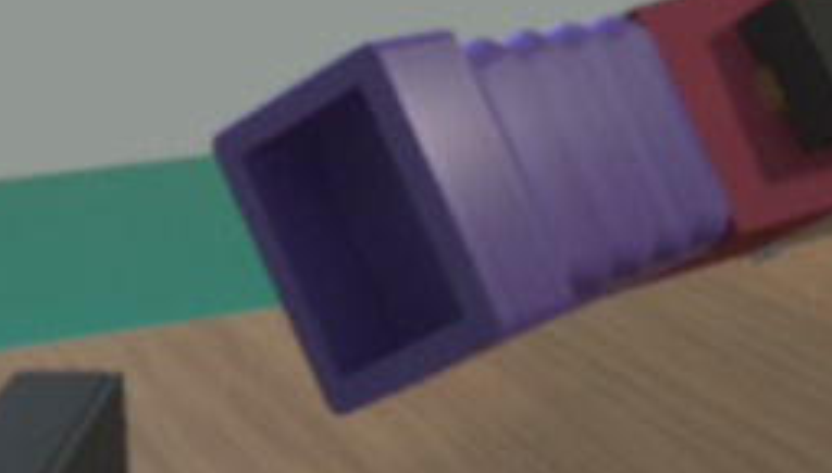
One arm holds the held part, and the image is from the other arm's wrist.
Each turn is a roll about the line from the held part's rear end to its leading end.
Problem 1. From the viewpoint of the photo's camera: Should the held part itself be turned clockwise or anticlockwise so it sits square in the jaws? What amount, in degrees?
anticlockwise, 4 degrees
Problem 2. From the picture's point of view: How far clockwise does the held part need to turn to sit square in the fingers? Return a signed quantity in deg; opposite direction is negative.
-4
